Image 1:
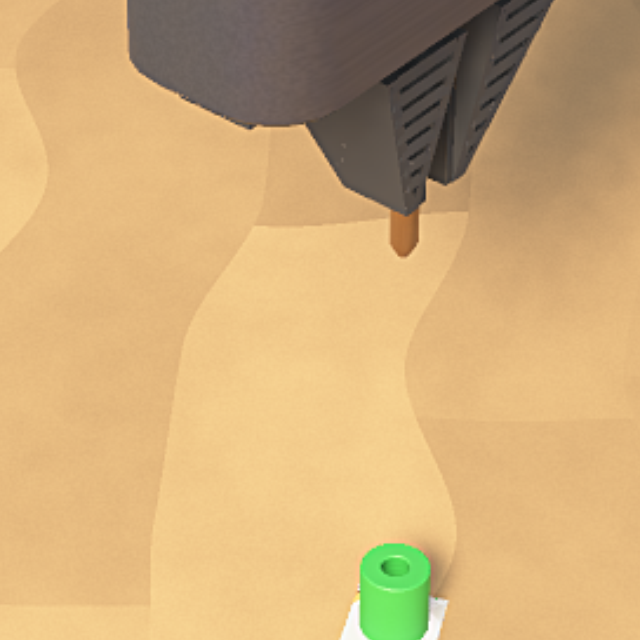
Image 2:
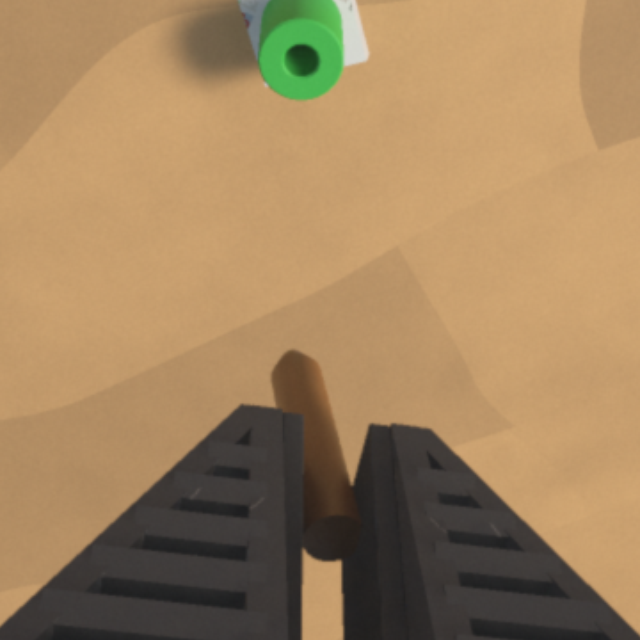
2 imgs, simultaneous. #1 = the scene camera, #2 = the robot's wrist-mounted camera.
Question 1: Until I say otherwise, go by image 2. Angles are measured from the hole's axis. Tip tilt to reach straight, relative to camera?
5° toward the camera.
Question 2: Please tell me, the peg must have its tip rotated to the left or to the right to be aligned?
To the right.
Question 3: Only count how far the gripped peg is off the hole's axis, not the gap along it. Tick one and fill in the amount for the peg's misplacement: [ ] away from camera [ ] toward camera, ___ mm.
Away from camera, 0.7 mm
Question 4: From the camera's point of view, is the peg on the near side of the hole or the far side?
The far side.
